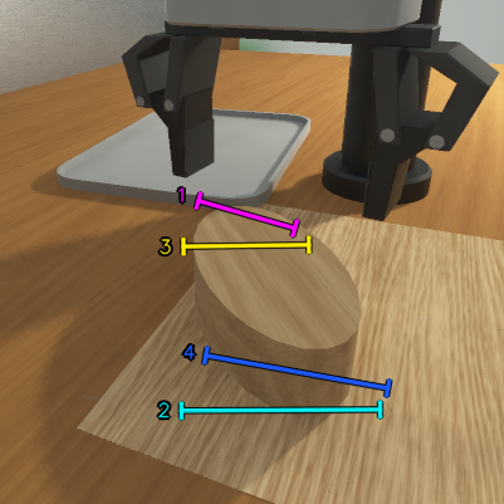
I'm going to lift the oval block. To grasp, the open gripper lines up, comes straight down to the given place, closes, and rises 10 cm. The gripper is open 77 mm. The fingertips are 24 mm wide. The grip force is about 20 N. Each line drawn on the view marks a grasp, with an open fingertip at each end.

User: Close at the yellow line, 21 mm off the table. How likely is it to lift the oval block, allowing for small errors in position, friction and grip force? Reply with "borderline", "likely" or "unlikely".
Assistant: likely
